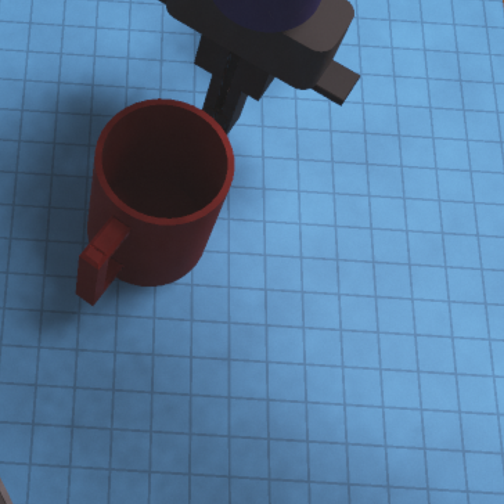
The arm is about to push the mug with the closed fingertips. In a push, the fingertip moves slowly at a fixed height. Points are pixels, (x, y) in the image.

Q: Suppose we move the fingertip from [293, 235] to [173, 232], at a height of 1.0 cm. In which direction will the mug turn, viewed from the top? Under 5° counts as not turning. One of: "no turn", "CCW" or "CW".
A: no turn
